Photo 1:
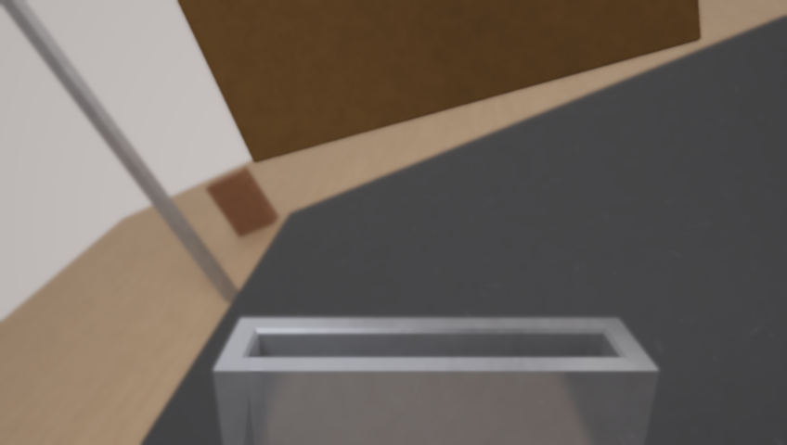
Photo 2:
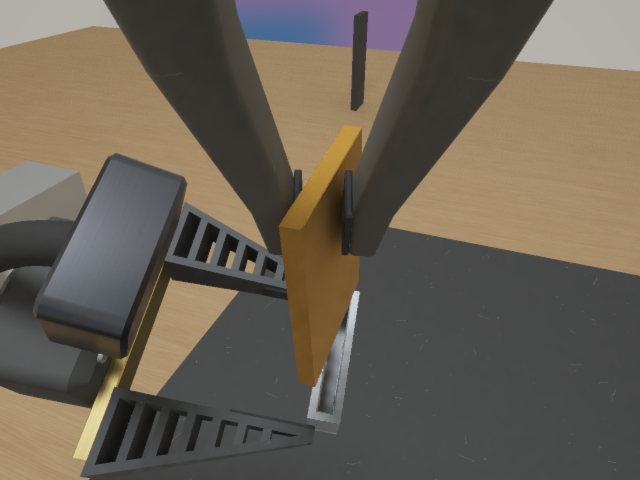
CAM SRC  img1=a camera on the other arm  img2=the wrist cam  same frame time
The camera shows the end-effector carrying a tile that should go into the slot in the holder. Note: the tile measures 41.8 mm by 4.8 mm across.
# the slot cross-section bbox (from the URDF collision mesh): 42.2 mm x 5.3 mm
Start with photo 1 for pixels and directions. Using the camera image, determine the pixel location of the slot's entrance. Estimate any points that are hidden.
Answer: (432,342)
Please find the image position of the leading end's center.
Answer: (453,101)
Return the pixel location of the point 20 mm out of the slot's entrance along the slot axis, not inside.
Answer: (437,177)
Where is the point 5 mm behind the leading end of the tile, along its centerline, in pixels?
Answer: (438,50)
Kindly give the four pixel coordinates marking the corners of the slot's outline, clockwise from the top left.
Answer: (257,330), (604,330), (621,355), (246,355)
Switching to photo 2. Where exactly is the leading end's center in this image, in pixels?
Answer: (331,326)
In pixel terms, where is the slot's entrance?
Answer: (335,350)
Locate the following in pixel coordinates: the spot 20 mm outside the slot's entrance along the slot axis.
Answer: (337,332)
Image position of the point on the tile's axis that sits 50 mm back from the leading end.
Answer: (326,193)
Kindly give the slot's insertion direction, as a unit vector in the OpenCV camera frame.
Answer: [-0.01, 0.49, 0.87]
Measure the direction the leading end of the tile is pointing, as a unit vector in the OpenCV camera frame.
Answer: [0.04, 0.74, 0.67]
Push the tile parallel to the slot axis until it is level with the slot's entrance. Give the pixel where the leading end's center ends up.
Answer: (328,352)
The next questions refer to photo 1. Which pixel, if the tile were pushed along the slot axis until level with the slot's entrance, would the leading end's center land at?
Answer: (443,352)
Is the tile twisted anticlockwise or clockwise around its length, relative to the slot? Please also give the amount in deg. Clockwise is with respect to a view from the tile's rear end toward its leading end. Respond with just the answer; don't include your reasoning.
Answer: Clockwise, 10 degrees
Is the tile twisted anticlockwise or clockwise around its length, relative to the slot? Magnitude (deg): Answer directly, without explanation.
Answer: Clockwise, 10 degrees
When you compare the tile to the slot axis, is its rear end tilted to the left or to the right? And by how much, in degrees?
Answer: Left, 18 degrees
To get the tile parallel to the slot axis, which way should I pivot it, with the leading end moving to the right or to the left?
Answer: Left
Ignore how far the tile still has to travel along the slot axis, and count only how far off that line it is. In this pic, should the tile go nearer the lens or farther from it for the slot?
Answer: Farther
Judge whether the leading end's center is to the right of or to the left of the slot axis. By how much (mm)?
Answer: Right, 1.3 mm
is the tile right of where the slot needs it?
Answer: yes
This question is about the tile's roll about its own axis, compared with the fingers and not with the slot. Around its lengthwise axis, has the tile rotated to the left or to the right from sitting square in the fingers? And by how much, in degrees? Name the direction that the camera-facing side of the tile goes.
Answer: Left, 19 degrees
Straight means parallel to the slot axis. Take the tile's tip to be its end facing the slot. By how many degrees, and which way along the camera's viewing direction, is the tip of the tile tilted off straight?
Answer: 8° away from the camera
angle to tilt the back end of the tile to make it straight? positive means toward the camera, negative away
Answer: -8°
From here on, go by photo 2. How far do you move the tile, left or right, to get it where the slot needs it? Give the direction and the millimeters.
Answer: 2.1 mm right
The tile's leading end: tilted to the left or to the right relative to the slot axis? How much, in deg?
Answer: Right, 6 degrees
